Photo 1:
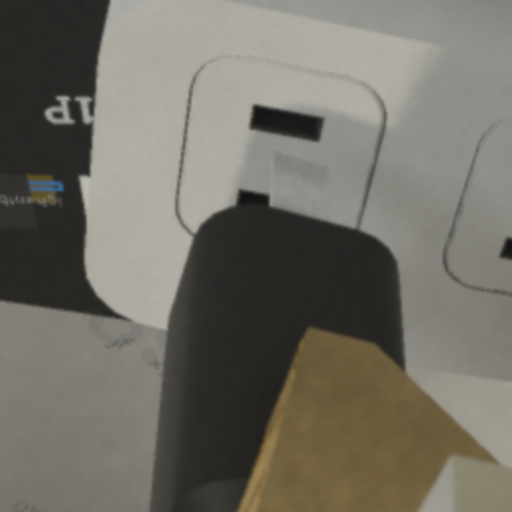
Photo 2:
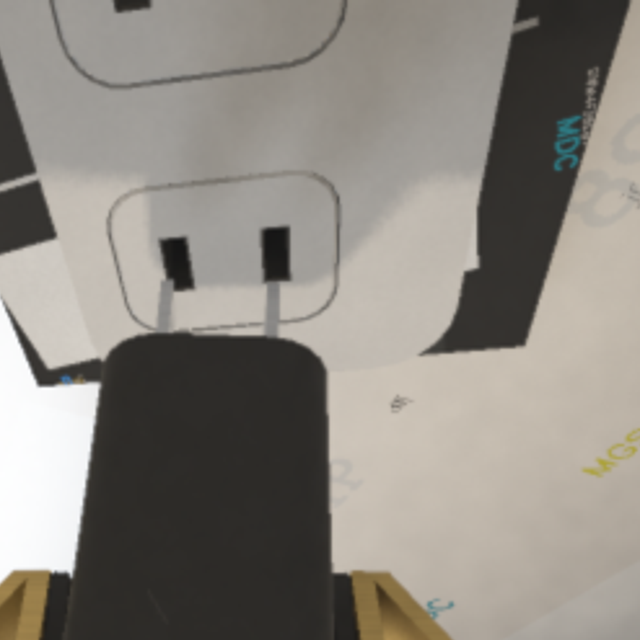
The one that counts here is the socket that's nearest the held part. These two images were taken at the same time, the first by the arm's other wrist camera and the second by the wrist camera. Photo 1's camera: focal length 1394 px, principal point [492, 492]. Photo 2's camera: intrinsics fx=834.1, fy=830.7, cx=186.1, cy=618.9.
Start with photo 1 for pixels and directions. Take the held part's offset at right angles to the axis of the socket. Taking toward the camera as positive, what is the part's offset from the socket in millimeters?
0.7 mm
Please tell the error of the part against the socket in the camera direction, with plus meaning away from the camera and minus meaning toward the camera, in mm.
-0.7 mm
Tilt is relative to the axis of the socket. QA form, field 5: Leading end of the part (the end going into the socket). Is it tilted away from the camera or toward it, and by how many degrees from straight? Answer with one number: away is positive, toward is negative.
2°
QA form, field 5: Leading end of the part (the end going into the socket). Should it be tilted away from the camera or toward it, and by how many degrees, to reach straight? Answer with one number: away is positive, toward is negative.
-2°
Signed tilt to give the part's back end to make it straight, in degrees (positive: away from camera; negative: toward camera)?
+2°
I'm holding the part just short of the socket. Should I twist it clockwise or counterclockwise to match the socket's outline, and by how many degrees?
Counterclockwise, 7 degrees.
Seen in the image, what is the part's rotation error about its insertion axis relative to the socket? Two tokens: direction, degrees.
clockwise 7
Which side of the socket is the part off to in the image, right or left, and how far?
Right, 1.0 mm
